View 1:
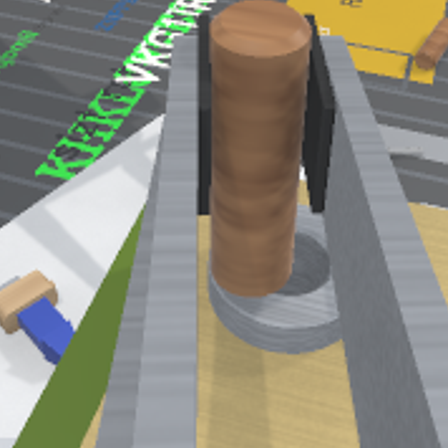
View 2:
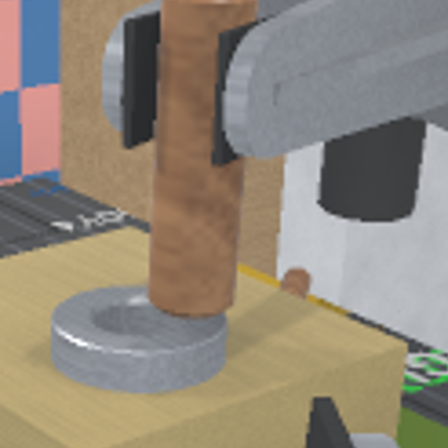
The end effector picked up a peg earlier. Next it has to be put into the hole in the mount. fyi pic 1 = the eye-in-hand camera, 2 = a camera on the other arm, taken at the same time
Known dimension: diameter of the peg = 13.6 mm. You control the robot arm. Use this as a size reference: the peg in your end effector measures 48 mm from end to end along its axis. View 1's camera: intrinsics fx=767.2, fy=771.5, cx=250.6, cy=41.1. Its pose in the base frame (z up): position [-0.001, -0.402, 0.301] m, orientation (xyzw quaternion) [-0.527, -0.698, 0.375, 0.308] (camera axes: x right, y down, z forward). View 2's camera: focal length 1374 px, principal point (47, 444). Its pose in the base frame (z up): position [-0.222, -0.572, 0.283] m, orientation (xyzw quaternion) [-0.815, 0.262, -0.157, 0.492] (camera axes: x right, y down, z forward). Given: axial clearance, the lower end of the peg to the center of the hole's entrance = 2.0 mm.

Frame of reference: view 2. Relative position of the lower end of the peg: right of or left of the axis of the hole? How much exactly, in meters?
Right, 0.0080 m
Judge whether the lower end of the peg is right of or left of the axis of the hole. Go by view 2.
Right
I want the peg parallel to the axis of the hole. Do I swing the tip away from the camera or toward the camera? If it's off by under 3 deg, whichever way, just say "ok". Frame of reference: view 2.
ok
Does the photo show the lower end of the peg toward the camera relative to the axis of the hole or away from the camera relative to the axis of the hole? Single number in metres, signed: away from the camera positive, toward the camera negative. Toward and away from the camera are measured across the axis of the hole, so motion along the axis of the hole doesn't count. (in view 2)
0.0000
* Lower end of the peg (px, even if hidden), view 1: (250, 269)
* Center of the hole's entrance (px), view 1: (288, 258)
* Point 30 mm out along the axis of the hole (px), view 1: (300, 120)
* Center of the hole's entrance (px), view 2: (139, 316)
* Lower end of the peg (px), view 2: (190, 306)
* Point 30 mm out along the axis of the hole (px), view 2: (144, 128)
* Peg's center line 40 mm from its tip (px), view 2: (206, 45)
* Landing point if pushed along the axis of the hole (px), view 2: (190, 318)
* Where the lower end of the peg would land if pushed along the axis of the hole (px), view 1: (250, 277)
